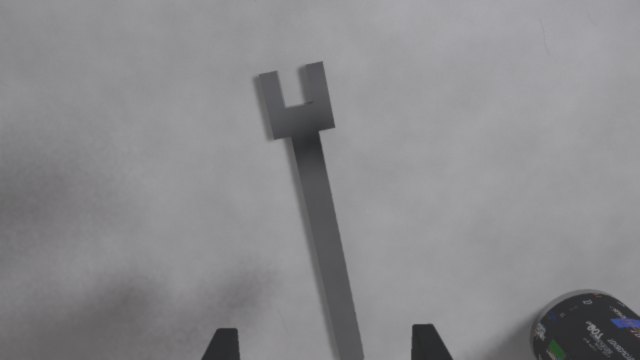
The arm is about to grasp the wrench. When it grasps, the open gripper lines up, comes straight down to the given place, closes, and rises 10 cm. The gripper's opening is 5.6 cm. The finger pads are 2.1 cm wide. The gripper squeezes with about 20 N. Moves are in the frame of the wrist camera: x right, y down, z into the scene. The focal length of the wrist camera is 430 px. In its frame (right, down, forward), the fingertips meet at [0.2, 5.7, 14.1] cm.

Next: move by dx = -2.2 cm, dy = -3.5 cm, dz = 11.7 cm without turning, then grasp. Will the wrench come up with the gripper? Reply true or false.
false

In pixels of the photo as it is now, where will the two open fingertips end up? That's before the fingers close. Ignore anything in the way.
[239, 217] and [332, 215]
